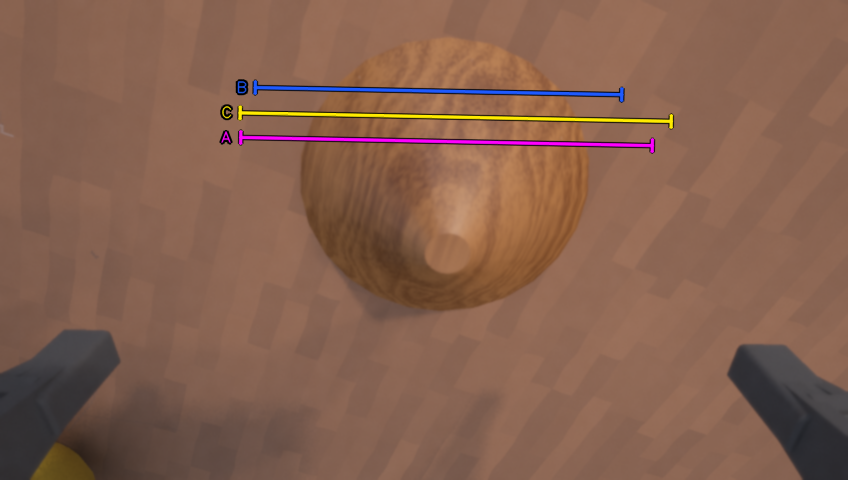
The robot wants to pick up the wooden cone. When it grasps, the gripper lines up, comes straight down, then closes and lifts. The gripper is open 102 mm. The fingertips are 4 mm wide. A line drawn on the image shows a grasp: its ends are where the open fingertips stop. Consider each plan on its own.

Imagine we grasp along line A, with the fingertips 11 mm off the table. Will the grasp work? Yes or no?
No

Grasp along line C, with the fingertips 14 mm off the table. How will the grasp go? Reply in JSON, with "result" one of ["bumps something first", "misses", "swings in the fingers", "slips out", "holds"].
{"result": "slips out"}
